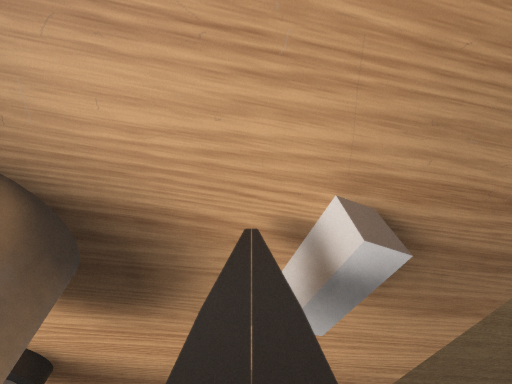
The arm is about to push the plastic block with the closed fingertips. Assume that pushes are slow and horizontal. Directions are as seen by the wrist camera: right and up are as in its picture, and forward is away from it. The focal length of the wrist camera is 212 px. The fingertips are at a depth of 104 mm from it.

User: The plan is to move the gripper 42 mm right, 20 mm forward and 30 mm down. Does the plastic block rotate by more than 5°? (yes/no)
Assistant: yes

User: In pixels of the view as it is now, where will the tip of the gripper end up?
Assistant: (324, 277)

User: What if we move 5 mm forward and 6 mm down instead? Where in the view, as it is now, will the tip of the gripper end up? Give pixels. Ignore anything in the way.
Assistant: (251, 243)
